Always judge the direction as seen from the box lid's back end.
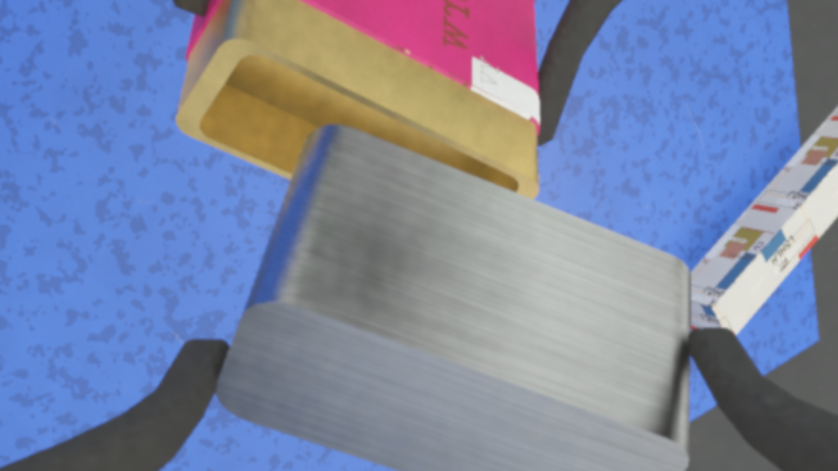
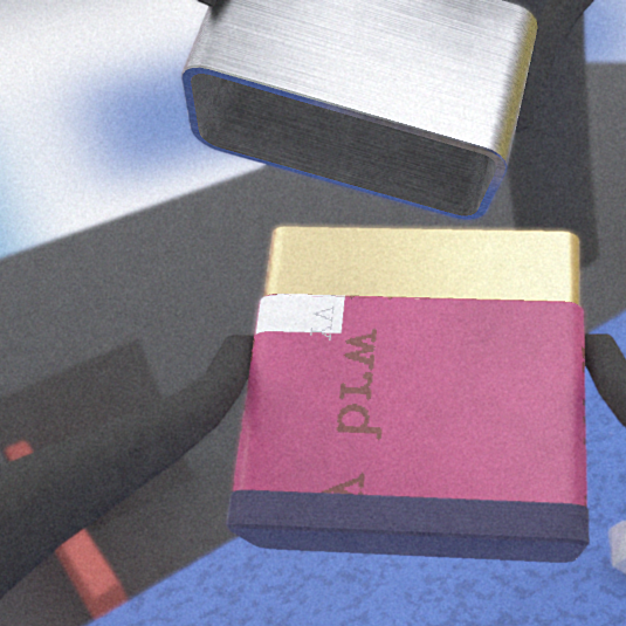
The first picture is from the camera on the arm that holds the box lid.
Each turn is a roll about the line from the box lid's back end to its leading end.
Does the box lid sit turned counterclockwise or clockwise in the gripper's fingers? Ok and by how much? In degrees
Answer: 22° clockwise
